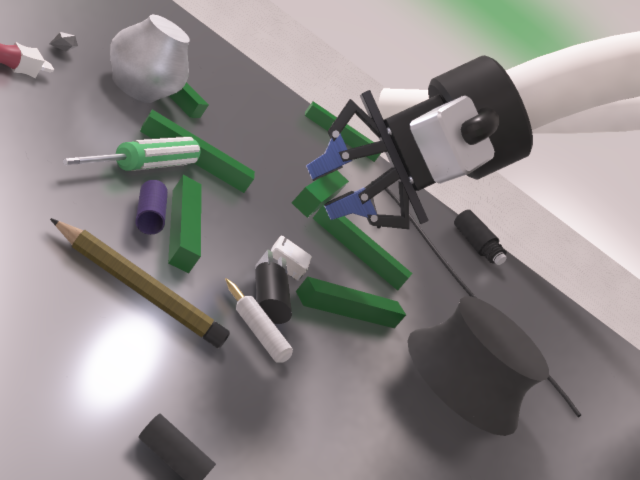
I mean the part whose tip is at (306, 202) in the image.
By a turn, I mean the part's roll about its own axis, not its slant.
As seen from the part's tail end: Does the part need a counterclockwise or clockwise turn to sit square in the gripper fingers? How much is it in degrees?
23° counterclockwise
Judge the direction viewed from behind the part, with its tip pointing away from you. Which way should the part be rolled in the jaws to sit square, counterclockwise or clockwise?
counterclockwise
